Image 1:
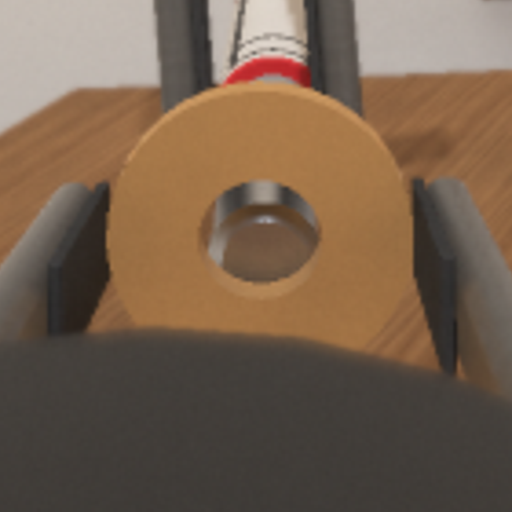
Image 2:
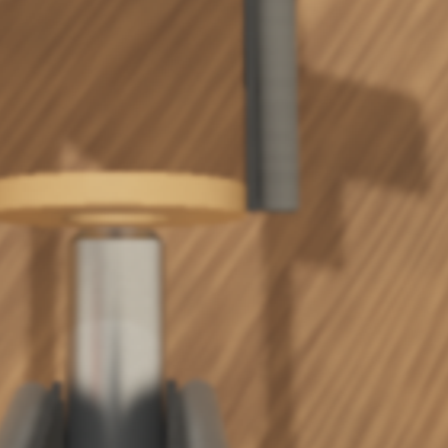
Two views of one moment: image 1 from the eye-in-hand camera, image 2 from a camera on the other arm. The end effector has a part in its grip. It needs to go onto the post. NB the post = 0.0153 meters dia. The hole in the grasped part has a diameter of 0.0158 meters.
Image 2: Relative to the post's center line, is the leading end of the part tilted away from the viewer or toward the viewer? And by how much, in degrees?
0°
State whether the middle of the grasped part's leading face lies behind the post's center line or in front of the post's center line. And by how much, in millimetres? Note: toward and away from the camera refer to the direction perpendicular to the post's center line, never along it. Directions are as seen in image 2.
In front, 5.8 mm
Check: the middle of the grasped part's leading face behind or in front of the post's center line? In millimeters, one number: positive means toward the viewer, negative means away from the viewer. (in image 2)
5.8
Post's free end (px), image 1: [265, 263]
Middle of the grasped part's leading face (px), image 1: [261, 225]
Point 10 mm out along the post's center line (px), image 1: [263, 298]
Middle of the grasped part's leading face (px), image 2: [115, 218]
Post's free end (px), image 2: [116, 230]
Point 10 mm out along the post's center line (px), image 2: [116, 165]
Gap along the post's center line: 1.3 mm
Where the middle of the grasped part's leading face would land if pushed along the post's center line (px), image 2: [115, 227]
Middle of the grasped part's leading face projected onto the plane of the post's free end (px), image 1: [261, 221]
